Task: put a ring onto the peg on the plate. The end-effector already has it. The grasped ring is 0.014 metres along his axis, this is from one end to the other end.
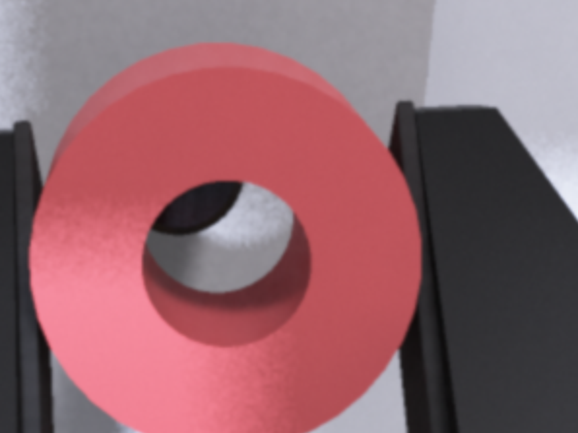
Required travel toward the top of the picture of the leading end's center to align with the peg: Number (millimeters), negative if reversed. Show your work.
Leading end at (217, 218), peg at (178, 171)
Gap along the axis ≈ 7.3 mm
Pushed straight on, it lands at (213, 198)
Its miss has a component of 26.7 px toward the bottom of the picture
Scale that way ≈ 14.74 px/mm
Offset = 26.7 / 14.74 = 1.8 mm
Answer: 1.8
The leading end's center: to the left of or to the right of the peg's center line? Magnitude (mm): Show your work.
Leading end at (217, 218), peg at (178, 171)
Gap along the axis ≈ 7.3 mm
Pushed straight on, it lands at (213, 198)
Its miss has a component of 34.5 px to the right
Scale that way ≈ 14.84 px/mm
Offset = 34.5 / 14.84 = 2.3 mm
Answer: right, 2.3 mm
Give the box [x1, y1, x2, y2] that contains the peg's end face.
[122, 114, 235, 227]
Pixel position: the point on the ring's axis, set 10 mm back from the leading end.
(223, 250)
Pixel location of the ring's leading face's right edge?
(390, 216)
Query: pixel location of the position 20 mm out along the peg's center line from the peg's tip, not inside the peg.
(184, 228)
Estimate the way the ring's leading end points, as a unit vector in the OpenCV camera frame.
[-0.05, -0.28, 0.96]
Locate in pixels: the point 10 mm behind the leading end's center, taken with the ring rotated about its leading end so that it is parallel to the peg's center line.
(223, 250)
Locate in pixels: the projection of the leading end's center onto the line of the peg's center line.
(180, 190)
